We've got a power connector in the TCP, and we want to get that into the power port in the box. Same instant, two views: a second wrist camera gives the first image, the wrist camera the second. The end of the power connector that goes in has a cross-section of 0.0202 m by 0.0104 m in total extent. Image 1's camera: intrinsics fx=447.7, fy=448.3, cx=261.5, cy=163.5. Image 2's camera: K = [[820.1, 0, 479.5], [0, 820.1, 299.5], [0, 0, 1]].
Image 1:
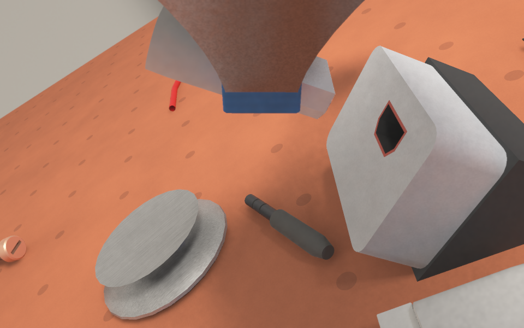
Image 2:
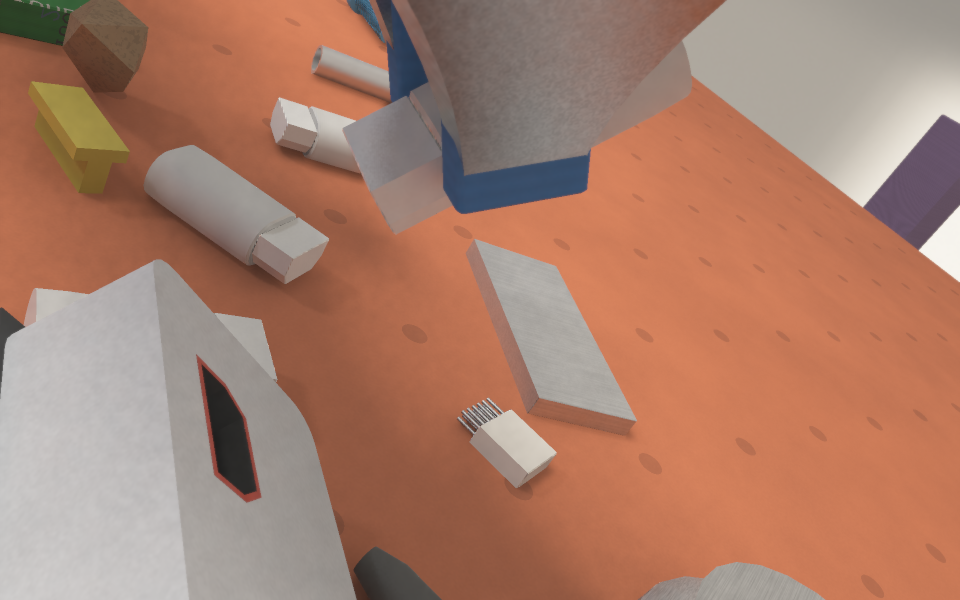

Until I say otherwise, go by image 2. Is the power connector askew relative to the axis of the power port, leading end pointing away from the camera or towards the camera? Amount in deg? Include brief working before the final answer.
Leading end at [369, 185]
10 mm back along its center line: [428, 155]
If it were straight, that would be at [428, 155]
The difference has a component of 0.0 px away from the camera
At about 0.67 px/mm, that's 0.0 / 0.67 = 0.0 mm
Its tail end leans asin(0.0 / 10) = 0° that way
Answer: 0°

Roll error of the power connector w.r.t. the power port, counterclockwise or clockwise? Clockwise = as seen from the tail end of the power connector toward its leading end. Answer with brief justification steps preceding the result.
Across its leading end, its midline runs from [354, 158] to [383, 211]
Matched to the power port, that would run from [355, 159] to [383, 209]
So it's rolled about 4° clockwise
Answer: clockwise

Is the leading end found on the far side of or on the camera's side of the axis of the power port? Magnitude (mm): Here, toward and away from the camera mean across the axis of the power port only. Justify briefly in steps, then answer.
Image 2: leading end at [369, 185], power port at [229, 434]
Image 1: leading end at [323, 91], power port at [388, 130]
Let g be the gap along the axis, d the offset away from image 2's camera, and s the offset downward in image 2
s ≈ -22.9 mm
In image 2 it looks 34.0 mm out along the axis: 0.95 g + 0.31 d + 0.03 s = 34.0
In image 1 it looks -4.5 mm across the axis (down is positive): 0.9 d + 0.44 s = -4.5
Solving: g = 34.5 mm, d = 6.2 mm
Answer: 6.2 mm to the far side
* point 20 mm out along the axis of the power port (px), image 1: [337, 113]
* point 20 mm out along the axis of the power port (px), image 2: [352, 370]
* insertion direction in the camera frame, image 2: [-0.89, 0.46, -0.01]
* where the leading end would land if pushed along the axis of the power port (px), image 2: [165, 291]
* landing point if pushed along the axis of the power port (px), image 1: [426, 127]
